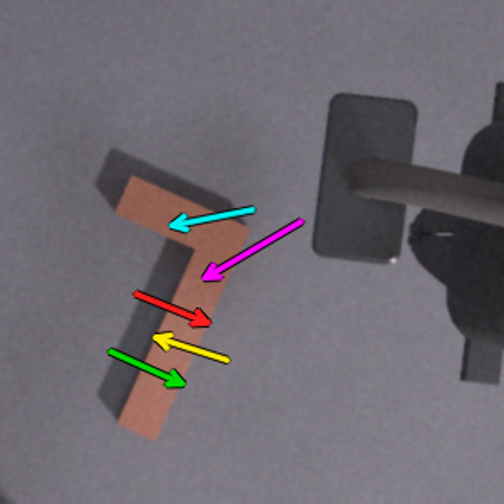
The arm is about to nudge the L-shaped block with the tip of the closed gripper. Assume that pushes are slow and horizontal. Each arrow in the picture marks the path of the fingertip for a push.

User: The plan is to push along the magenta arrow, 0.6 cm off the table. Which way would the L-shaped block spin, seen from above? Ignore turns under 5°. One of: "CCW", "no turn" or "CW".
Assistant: CCW
